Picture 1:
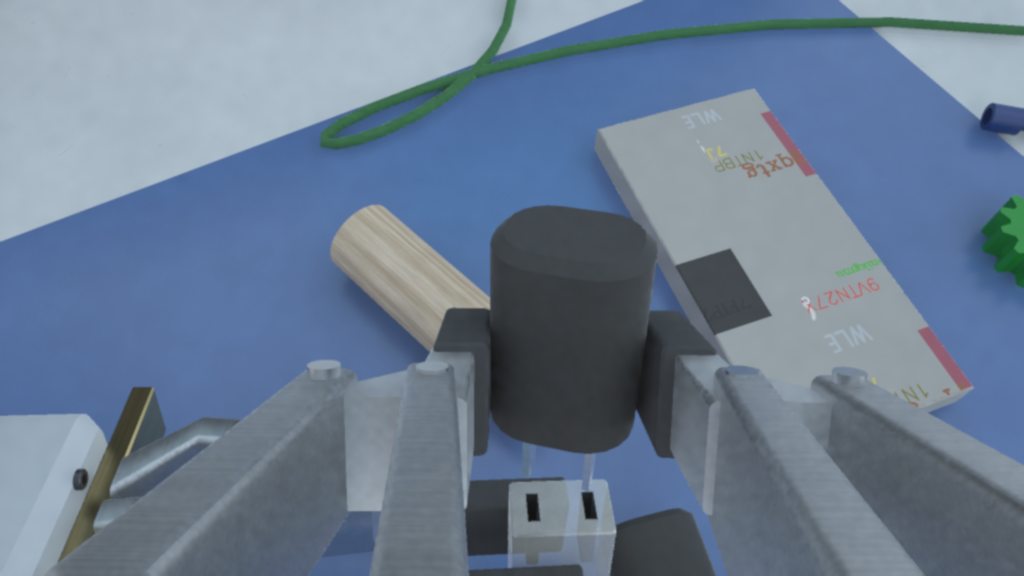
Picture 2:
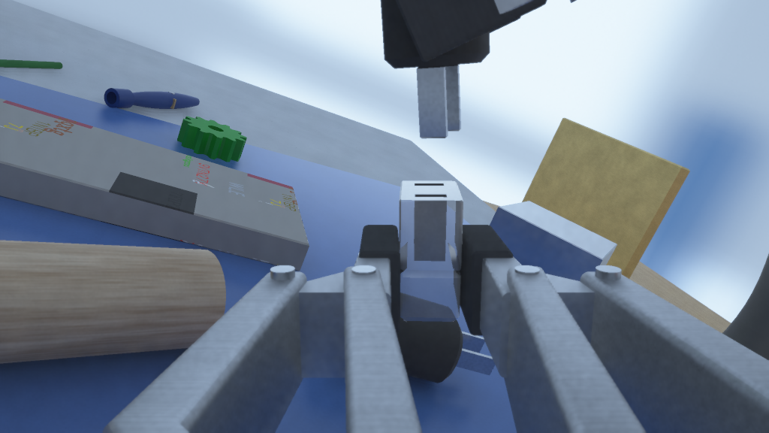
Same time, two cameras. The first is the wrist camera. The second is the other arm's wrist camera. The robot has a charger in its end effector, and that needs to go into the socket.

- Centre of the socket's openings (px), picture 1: [561, 506]
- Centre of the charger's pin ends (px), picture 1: [558, 474]
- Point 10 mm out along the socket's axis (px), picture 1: [563, 477]
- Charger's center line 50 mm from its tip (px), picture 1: [571, 271]
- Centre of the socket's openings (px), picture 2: [429, 189]
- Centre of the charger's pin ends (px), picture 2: [441, 134]
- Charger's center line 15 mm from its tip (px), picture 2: [438, 70]
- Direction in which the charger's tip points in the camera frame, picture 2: [0.07, 0.96, 0.26]
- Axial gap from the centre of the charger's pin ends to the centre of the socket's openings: 14 mm
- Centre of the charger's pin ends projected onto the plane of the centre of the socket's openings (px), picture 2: [439, 191]
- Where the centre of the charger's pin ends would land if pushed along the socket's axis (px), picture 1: [555, 515]
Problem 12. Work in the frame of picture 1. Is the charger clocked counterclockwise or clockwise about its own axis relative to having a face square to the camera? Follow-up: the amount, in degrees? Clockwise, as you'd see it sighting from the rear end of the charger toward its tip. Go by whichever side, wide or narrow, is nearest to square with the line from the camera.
Clockwise, 9°
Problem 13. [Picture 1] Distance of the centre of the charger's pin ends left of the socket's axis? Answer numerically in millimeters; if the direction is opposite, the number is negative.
1
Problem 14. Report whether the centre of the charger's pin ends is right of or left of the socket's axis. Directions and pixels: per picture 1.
Left
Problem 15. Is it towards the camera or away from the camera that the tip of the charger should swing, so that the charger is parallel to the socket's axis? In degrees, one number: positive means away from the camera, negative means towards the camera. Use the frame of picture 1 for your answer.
4
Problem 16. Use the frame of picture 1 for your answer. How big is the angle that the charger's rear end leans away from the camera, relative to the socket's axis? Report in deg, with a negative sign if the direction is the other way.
4
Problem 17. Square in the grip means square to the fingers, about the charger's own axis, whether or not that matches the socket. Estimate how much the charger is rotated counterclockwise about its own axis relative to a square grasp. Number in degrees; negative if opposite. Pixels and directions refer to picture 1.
-15
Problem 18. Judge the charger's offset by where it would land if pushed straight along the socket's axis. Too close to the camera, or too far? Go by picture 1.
Too close.
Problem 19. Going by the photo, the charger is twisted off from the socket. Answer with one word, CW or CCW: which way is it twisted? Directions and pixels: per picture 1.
CW
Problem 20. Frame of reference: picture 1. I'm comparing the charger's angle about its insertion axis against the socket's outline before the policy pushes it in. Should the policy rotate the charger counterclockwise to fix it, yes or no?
Yes.
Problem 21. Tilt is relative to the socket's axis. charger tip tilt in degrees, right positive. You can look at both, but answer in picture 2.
4
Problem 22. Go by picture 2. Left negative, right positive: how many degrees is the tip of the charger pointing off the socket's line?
4°
